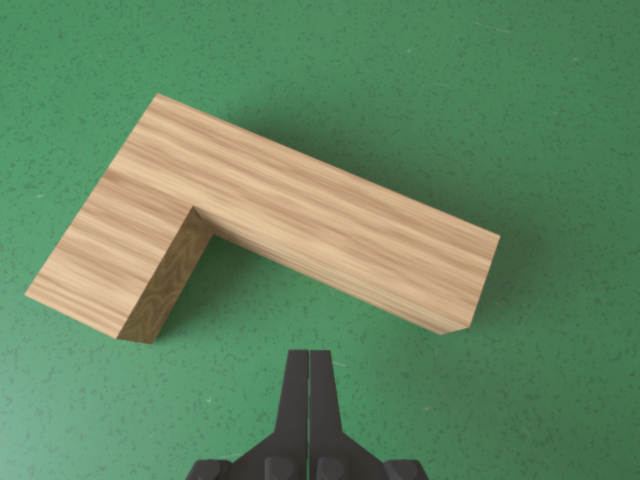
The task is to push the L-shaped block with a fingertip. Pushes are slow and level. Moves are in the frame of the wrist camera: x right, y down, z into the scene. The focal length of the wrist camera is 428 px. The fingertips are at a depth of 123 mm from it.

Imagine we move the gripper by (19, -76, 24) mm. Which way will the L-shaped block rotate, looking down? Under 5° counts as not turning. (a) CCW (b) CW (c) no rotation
a

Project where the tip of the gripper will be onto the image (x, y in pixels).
(367, 123)

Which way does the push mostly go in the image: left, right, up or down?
up

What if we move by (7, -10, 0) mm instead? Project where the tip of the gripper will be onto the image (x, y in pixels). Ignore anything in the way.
(335, 332)

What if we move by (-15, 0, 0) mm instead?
(258, 365)

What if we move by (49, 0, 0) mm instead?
(479, 365)

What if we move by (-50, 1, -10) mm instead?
(118, 378)
